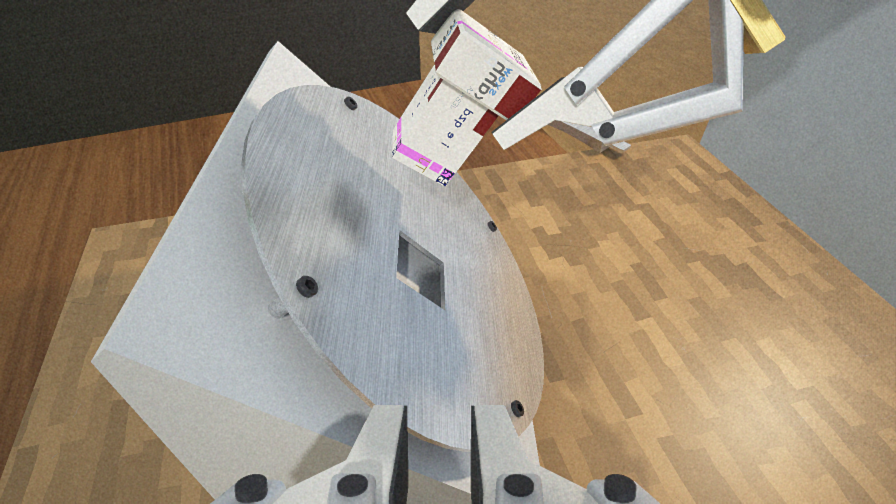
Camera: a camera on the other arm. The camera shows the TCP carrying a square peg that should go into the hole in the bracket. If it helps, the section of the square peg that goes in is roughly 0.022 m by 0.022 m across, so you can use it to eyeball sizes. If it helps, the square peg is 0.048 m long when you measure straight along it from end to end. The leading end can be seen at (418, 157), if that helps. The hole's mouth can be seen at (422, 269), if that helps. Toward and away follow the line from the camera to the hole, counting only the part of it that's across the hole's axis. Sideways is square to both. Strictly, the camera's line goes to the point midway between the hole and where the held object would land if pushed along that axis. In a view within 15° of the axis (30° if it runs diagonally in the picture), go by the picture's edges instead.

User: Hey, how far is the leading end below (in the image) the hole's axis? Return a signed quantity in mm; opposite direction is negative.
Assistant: -33.7
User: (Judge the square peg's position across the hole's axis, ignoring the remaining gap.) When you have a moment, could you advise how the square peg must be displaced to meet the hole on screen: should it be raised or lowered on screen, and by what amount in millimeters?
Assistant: Lowered, 33.7 mm
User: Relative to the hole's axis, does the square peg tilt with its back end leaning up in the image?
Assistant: Yes
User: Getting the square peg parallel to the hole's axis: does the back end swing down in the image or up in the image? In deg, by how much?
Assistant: Down, 14.4 deg
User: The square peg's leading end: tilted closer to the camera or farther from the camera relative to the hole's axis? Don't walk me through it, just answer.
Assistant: Farther
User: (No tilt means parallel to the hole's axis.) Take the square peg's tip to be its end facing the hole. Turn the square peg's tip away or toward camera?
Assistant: toward
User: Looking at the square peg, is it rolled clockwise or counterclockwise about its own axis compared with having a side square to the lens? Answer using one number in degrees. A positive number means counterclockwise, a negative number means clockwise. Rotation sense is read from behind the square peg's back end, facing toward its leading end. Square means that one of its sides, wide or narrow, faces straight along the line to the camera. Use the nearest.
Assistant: 16.9
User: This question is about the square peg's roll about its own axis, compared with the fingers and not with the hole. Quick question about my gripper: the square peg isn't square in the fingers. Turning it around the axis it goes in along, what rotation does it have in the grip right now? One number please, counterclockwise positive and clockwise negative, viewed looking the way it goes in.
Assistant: 29.1°
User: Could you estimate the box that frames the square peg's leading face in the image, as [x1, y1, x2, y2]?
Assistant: [392, 129, 445, 186]
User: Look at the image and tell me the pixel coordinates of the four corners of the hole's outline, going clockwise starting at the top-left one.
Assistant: (399, 229), (443, 262), (445, 310), (396, 277)
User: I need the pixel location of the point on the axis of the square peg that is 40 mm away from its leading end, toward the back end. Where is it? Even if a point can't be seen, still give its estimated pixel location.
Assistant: (482, 64)
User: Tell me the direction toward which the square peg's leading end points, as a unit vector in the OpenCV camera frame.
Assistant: [-0.56, 0.67, 0.49]
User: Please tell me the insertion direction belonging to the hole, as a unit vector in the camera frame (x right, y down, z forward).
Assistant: [-0.74, 0.50, 0.46]
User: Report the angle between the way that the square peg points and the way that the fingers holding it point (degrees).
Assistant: 14.5 deg
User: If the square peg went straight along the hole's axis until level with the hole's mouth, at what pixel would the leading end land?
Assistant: (383, 186)
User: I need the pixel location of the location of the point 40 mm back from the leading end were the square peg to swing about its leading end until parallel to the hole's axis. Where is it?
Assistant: (504, 87)
